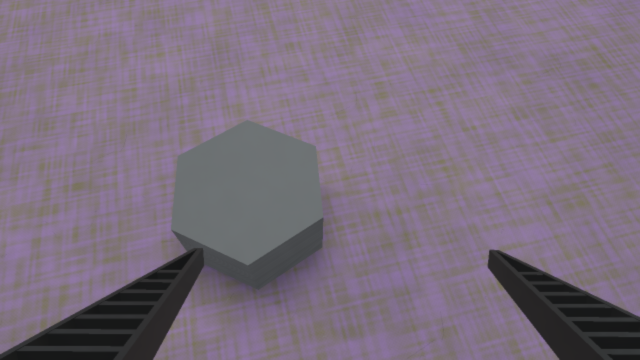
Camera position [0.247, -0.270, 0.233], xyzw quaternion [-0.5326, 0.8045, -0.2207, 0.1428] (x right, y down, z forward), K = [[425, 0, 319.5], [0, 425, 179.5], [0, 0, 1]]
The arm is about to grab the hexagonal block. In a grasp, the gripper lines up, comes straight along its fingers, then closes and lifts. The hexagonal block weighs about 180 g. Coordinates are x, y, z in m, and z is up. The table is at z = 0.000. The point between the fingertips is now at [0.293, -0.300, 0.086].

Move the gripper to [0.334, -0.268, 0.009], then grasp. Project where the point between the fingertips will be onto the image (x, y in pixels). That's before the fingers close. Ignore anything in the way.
[251, 262]

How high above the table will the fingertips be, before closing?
0.009 m

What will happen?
It slips out as the fingers close.
